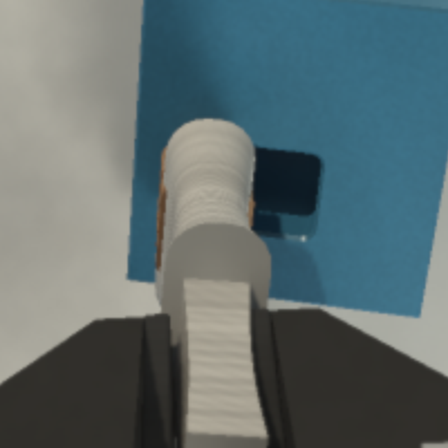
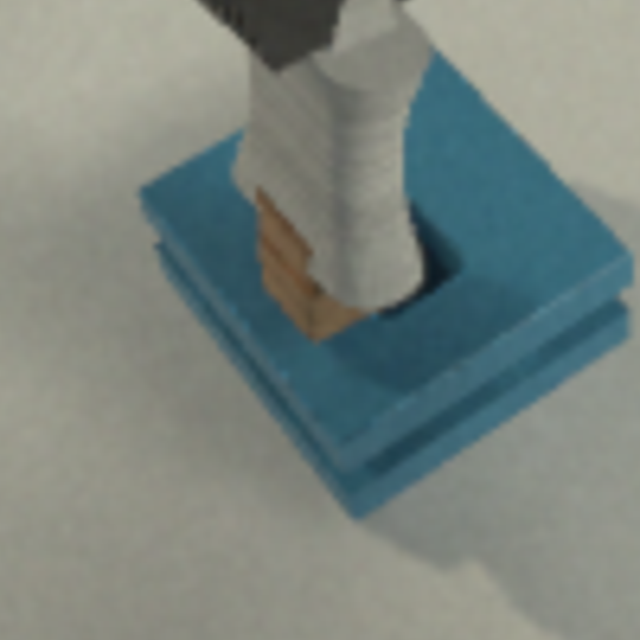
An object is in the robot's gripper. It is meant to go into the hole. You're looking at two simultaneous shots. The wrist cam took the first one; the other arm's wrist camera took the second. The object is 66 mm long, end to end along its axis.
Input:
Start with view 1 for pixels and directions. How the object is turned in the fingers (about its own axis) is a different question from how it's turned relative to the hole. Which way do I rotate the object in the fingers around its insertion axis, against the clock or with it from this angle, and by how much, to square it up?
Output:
Against the clock, 8°
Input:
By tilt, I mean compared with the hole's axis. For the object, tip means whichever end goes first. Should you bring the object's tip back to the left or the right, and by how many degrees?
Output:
The right, 8°
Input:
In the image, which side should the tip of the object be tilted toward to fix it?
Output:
Right
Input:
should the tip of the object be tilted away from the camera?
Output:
no
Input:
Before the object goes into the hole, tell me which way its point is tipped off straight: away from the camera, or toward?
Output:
Away
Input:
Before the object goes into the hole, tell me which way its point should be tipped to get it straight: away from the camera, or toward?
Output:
Toward
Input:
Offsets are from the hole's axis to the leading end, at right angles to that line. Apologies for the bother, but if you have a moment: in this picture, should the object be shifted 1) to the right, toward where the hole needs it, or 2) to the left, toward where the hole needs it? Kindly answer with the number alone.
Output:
1
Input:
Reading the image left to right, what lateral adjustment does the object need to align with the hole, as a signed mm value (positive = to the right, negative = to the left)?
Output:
+8.1 mm
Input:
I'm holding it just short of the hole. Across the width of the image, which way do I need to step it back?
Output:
To the right.
